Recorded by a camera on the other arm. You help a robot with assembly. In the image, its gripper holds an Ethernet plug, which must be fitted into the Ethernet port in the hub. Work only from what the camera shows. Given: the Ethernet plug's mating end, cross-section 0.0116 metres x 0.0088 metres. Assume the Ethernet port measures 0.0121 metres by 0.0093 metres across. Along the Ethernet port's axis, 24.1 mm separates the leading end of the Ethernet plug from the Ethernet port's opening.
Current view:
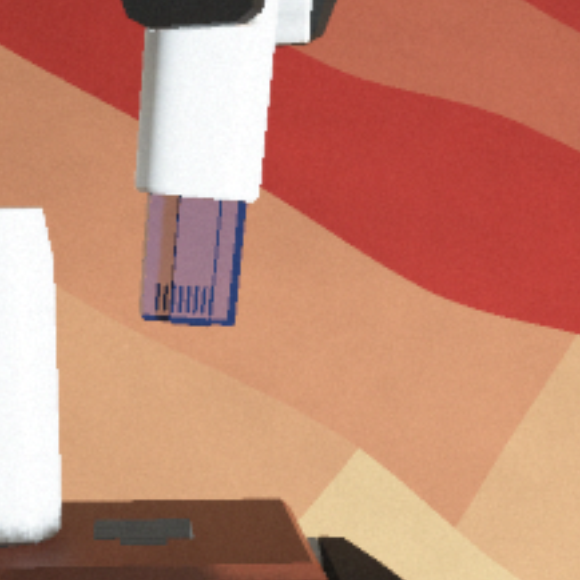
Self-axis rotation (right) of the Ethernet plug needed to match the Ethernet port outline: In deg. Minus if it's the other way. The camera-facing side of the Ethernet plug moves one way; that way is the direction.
-2
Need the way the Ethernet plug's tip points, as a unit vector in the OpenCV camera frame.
[-0.08, 0.95, 0.29]
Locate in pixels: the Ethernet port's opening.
(142, 528)
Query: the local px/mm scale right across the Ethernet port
8.1
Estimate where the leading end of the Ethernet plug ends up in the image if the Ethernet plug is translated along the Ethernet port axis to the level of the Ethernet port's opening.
(184, 501)
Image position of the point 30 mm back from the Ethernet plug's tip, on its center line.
(207, 64)
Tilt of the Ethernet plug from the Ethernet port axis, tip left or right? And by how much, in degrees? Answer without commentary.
Left, 4 deg
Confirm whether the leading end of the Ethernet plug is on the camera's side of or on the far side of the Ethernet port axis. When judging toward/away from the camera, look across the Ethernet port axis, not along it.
Far side
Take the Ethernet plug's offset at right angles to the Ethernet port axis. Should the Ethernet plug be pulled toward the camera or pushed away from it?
pulled
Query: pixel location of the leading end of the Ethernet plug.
(185, 320)
